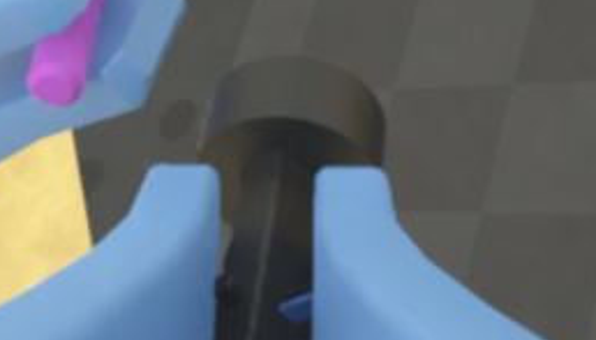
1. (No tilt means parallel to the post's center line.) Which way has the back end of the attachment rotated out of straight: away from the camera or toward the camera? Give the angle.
Away from the camera, 3°
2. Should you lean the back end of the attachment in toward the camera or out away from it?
toward
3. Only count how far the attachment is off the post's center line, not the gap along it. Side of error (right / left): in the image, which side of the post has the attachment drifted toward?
Right
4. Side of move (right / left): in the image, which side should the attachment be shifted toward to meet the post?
Left
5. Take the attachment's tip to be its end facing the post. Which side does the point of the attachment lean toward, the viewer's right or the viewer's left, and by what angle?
The viewer's right, 2°
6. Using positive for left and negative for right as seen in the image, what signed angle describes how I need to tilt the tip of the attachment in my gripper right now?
2°
